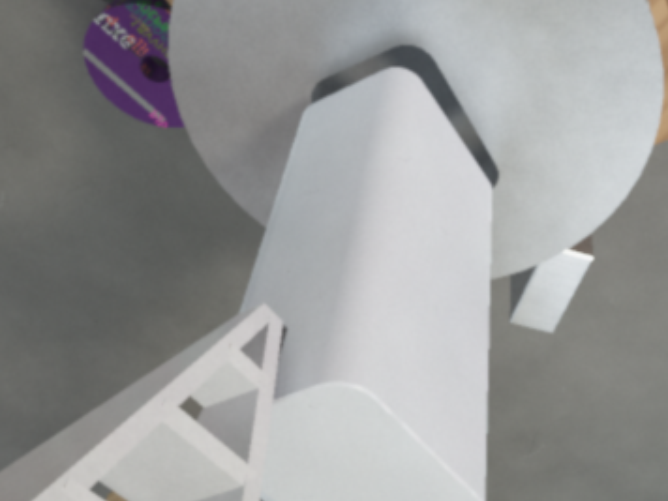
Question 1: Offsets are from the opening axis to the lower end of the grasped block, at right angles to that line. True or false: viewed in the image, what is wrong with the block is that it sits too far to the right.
False
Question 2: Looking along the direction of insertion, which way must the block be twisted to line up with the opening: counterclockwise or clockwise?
clockwise
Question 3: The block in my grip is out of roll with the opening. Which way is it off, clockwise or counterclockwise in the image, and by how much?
Counterclockwise, by 2°.
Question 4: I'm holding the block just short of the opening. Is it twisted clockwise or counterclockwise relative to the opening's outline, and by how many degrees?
Counterclockwise, 2 degrees.
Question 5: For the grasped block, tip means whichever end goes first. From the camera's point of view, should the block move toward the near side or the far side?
Toward the near side.
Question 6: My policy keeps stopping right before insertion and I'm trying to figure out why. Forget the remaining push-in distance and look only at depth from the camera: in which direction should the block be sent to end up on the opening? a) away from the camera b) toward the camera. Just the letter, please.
b
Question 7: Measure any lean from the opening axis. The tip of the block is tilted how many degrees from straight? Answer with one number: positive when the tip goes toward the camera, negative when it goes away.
+2°
